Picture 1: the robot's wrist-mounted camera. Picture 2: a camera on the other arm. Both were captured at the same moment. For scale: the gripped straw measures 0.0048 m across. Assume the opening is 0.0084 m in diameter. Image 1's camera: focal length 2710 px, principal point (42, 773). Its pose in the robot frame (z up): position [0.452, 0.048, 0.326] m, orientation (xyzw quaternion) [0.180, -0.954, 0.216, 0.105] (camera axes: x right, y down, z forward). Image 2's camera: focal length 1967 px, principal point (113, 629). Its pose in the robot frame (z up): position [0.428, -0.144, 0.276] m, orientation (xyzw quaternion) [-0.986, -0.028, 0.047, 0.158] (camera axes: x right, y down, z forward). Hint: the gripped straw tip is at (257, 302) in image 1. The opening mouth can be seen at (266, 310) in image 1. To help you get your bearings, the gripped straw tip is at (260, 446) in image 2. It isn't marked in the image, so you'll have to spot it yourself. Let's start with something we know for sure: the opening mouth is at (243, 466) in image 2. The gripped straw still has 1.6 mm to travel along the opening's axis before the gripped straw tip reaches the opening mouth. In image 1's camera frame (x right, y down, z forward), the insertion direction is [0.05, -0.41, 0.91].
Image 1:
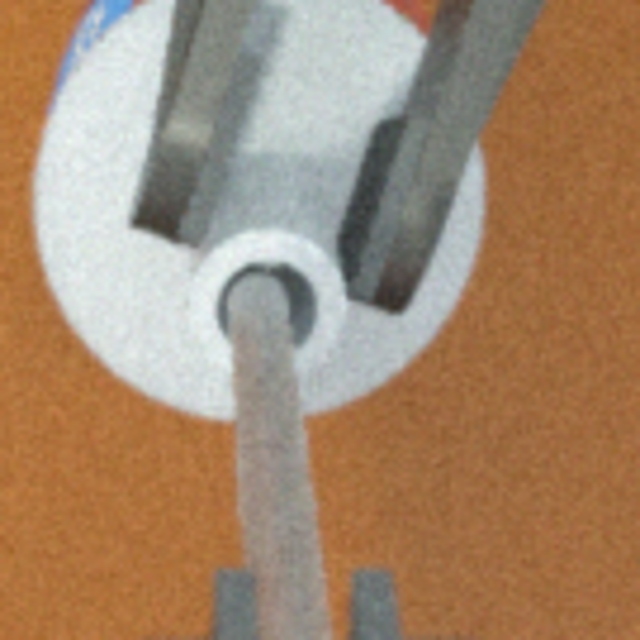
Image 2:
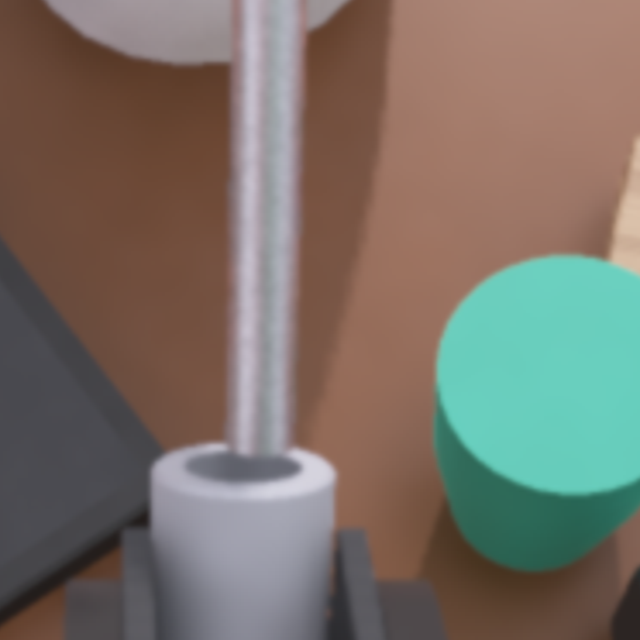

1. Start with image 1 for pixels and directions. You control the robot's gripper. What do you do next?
It's lined up and straight, so guide it straight in.
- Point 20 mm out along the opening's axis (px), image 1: (272, 379)
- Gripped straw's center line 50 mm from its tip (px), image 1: (276, 503)
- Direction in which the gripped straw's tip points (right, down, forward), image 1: [0.05, -0.41, 0.91]
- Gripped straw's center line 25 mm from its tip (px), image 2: (267, 74)
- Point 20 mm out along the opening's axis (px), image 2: (250, 177)
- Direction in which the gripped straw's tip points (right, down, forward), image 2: [0.01, 0.93, 0.36]
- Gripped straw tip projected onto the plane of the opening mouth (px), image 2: (259, 469)
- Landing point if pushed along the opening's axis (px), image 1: (257, 297)
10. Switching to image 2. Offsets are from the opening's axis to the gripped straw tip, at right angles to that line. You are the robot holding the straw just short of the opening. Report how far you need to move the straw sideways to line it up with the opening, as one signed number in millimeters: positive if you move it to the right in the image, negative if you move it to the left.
-1 mm
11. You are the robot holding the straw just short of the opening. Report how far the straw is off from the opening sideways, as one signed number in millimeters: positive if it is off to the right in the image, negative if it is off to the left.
+1 mm
